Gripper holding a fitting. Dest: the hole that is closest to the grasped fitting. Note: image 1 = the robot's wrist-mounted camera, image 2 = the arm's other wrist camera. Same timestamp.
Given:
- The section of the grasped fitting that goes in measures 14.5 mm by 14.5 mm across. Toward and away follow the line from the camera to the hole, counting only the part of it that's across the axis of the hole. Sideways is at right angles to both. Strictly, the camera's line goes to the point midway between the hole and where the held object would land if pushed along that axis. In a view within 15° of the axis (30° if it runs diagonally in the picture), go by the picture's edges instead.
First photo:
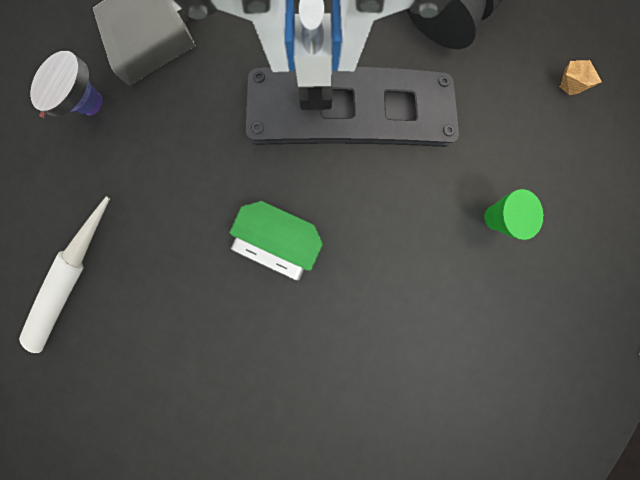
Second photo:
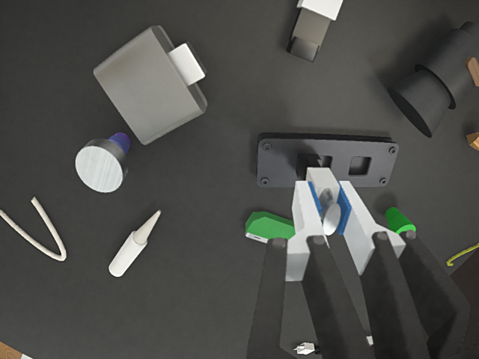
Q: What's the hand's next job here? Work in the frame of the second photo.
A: Tilt the fitting's rear end 6 degrees away from the camera, pivoting on its tip. Shift the fitting 7.5 mm right and 7.2 mm away from the camera. Then slide it straight in.

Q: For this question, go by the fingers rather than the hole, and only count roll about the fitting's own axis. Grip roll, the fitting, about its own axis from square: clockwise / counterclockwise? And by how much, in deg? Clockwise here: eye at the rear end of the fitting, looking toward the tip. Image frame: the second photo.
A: 0 degrees
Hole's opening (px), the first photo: [337, 102]
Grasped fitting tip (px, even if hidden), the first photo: [316, 96]
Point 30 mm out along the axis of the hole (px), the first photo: [342, 75]
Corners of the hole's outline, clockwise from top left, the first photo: [321, 88], [353, 88], [354, 117], [322, 117]
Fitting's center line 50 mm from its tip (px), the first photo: [312, 30]
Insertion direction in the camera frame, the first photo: [-0.01, -0.01, 1.00]
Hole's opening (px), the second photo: [320, 166]
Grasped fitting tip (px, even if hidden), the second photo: [306, 163]
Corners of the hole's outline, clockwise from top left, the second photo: [311, 156], [332, 156], [328, 175], [308, 175]
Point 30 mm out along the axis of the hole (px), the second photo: [332, 192]
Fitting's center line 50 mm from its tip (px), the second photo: [325, 205]
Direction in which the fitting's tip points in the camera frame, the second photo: [0.03, -0.47, 0.88]
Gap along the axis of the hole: 1.0 mm
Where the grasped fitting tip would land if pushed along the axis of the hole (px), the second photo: [306, 162]
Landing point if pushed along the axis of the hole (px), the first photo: [316, 97]

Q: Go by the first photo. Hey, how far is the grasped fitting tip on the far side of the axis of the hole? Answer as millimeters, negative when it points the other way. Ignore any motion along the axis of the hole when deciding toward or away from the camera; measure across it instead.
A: 1.7

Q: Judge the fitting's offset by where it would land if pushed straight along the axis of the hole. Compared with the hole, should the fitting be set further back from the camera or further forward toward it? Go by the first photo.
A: Further forward
